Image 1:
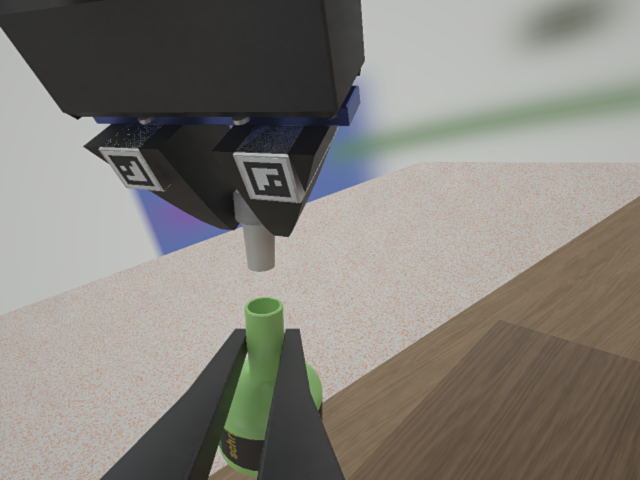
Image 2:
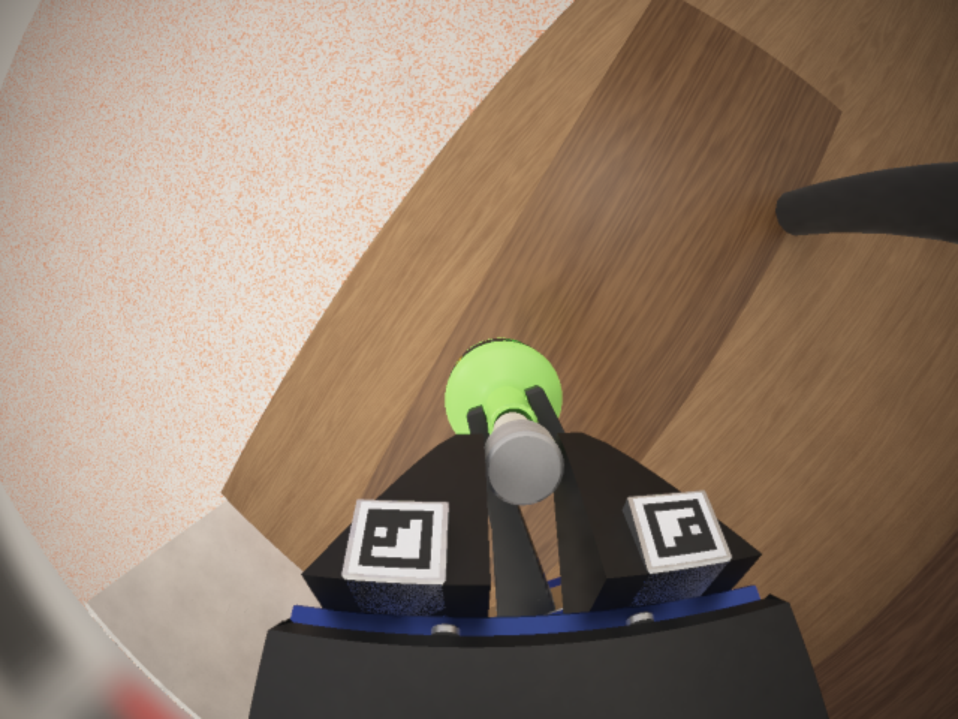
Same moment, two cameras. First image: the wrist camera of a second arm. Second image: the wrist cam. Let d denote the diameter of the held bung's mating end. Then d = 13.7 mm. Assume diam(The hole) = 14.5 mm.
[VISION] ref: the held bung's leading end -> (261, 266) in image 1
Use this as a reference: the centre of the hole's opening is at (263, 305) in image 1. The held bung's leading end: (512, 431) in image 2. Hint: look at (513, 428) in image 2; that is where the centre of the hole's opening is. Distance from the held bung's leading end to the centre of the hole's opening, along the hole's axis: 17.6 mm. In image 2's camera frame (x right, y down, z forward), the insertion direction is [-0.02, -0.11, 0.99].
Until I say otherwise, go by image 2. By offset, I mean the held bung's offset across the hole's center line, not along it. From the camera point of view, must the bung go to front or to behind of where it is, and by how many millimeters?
To behind, 4.2 mm

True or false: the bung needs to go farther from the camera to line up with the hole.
True
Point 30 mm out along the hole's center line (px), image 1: (260, 243)
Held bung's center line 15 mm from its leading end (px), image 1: (259, 234)
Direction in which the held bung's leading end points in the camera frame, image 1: [0.00, 0.94, 0.34]
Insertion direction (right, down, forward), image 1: [0.00, 0.94, 0.34]
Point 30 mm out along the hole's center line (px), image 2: (523, 455)
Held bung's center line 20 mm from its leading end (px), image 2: (518, 451)
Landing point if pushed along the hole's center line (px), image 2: (507, 417)
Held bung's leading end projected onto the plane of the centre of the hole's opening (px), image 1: (263, 301)
